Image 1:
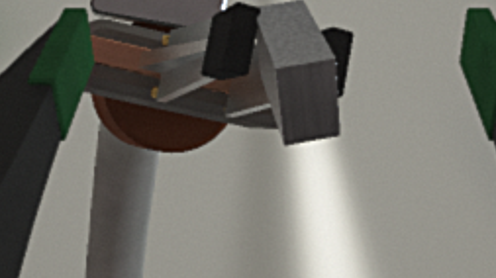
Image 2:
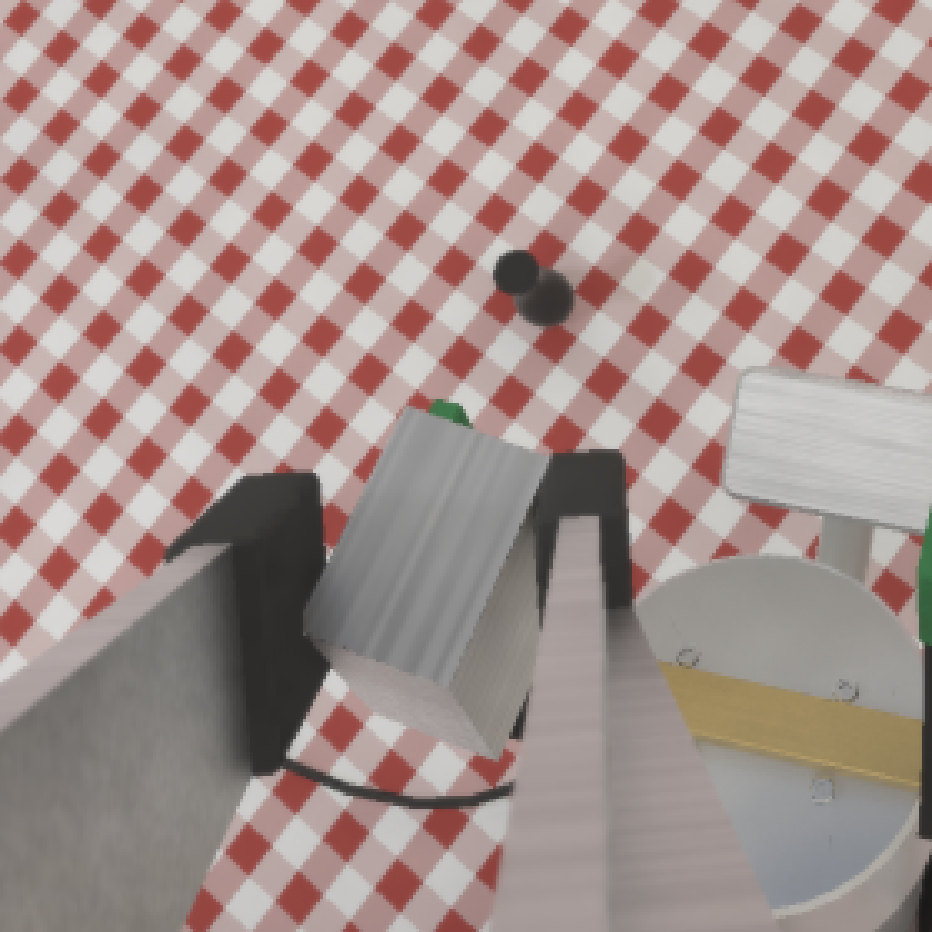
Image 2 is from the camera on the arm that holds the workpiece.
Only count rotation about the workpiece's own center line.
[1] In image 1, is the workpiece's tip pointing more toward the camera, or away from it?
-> Toward
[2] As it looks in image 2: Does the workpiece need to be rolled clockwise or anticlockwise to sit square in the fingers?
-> Anticlockwise
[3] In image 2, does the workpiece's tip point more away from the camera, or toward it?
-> Away
